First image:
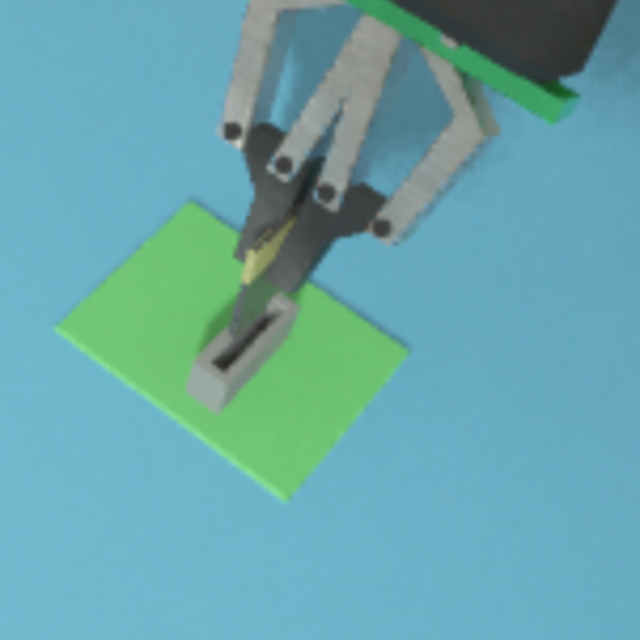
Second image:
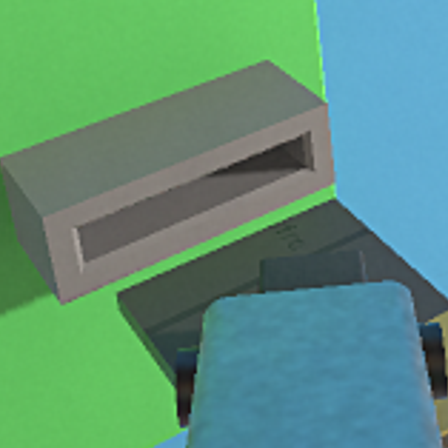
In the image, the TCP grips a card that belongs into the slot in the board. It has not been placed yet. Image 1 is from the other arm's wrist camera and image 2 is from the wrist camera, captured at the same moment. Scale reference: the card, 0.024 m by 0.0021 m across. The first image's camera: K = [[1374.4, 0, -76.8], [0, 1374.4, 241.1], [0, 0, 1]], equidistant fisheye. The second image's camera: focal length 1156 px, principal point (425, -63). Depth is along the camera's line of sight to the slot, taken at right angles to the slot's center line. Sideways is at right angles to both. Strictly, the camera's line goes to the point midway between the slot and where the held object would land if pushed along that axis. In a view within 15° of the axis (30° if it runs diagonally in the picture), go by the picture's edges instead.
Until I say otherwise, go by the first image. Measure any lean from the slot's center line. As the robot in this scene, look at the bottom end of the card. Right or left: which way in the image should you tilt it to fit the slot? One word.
left
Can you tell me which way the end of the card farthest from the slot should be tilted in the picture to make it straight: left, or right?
Right
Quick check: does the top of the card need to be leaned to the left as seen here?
No.
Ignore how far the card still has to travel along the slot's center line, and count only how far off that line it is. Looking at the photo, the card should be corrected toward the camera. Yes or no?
Yes
